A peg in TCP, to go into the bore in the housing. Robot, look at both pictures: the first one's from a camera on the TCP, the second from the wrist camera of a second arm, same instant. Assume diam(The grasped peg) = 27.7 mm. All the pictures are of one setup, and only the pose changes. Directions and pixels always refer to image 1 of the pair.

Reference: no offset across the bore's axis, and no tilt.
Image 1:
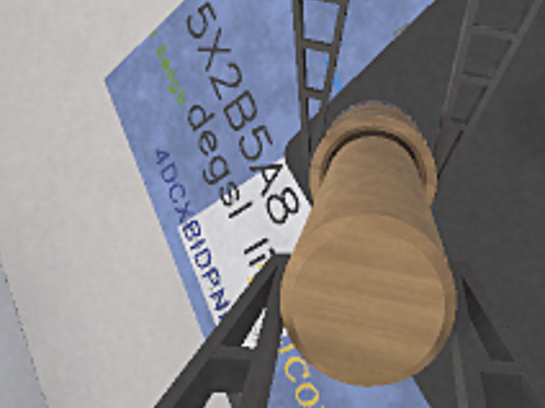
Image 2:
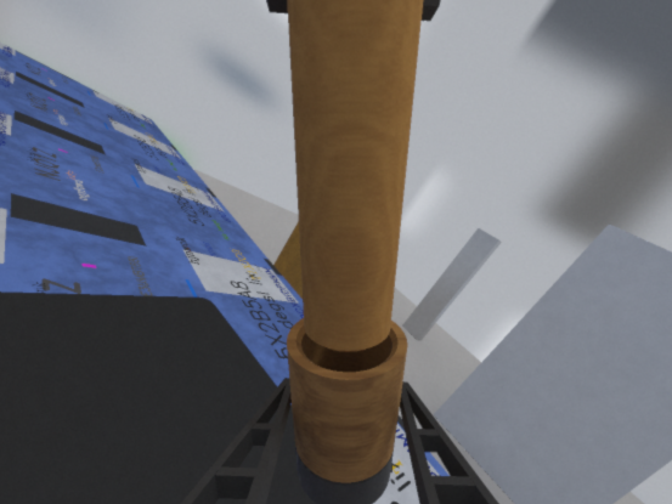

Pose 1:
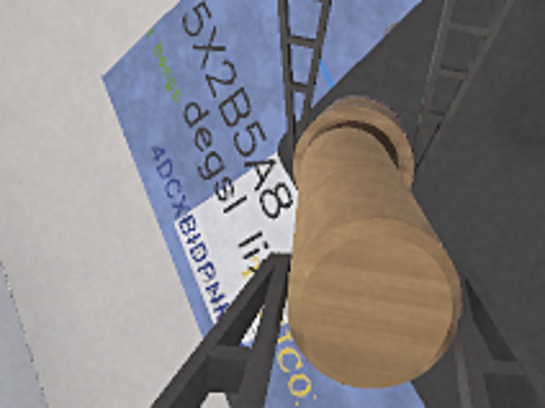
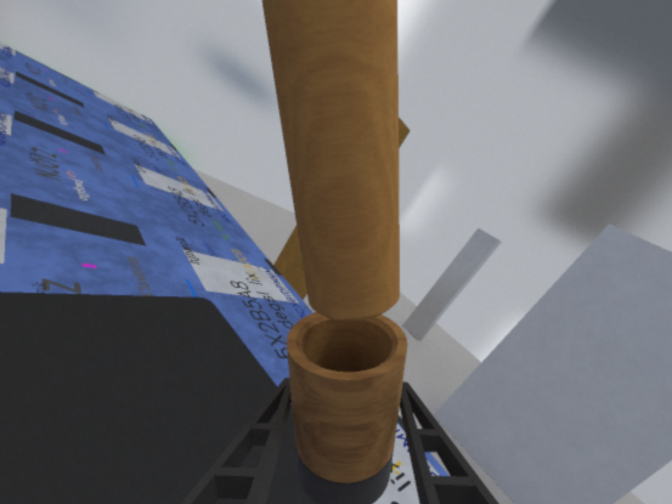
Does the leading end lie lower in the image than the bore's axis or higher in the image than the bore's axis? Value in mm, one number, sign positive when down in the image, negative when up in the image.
-1.3
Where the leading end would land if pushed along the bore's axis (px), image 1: (347, 163)

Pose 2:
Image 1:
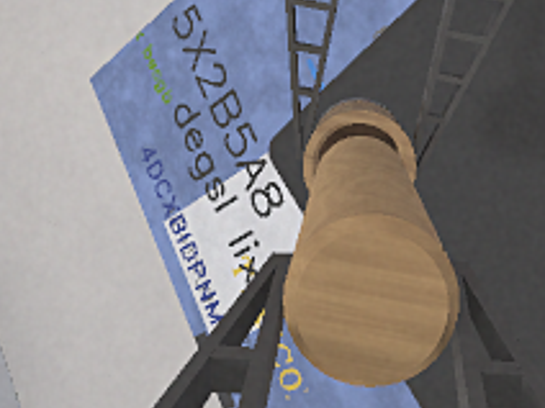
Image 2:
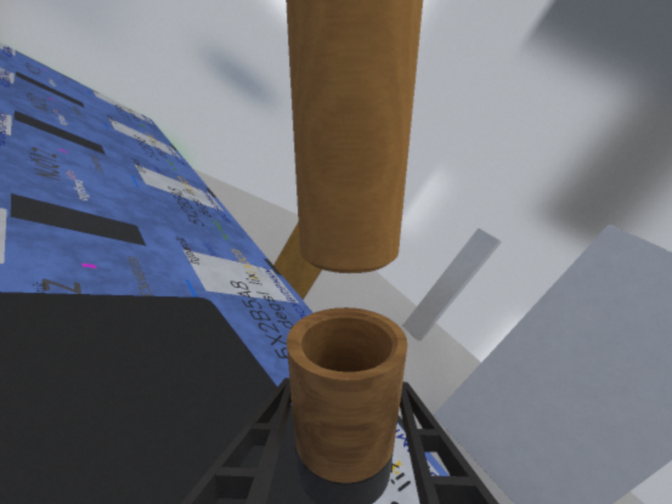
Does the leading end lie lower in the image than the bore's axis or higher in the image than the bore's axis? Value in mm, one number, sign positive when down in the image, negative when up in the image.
-0.9
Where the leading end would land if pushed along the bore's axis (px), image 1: (359, 164)

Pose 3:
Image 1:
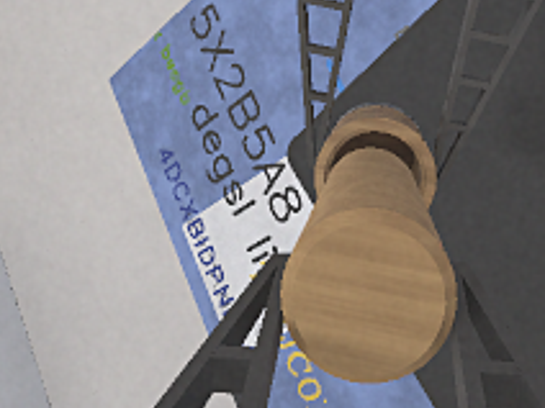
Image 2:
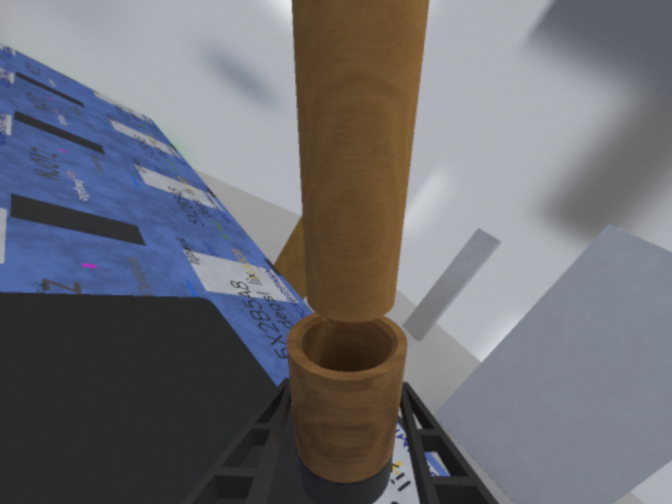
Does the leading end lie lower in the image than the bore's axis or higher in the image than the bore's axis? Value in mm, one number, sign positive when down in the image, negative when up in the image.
2.1
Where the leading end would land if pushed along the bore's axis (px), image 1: (371, 184)

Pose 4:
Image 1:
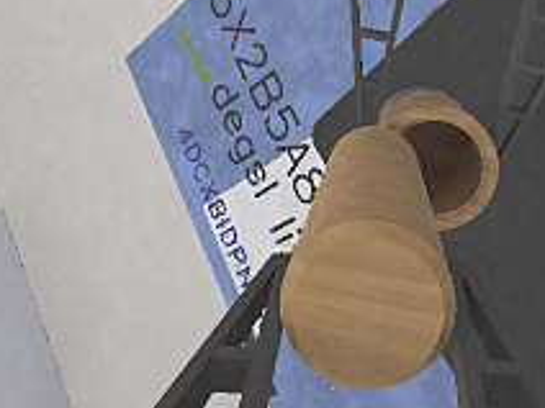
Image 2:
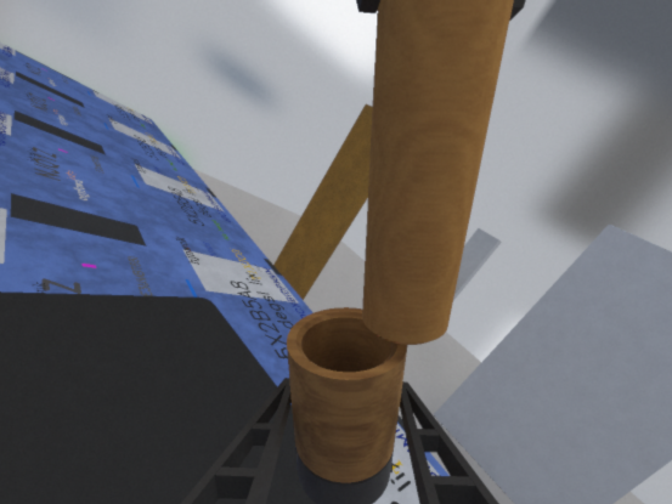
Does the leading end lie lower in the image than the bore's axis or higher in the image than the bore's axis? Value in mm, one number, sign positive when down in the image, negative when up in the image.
-0.6
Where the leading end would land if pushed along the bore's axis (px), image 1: (373, 166)
